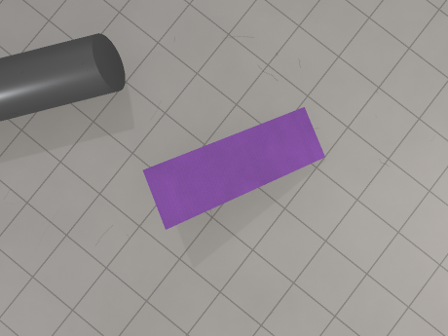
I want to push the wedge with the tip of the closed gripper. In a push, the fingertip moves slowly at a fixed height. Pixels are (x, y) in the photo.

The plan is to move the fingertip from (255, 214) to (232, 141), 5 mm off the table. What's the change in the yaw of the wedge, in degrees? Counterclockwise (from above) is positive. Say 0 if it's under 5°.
42
